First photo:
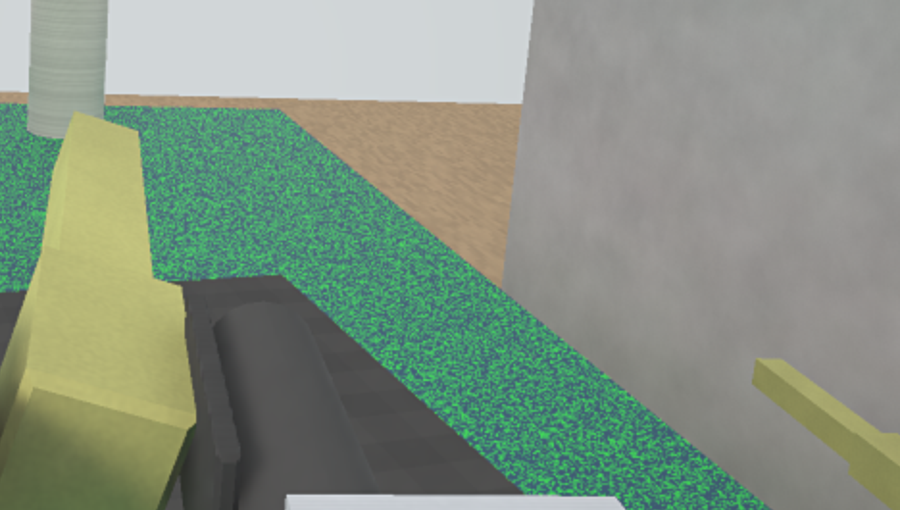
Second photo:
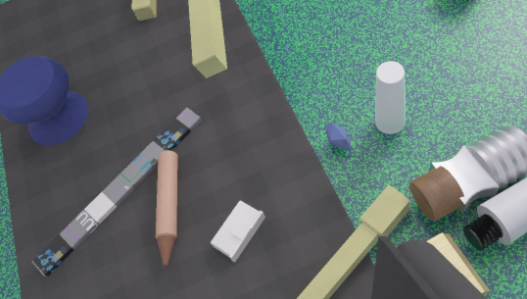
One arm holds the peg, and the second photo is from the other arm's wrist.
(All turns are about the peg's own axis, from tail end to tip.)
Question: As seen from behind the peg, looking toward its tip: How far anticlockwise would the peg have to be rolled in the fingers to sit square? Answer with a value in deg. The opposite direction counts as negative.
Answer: +16
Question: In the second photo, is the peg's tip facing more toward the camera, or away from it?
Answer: Toward
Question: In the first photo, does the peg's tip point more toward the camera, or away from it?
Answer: Away
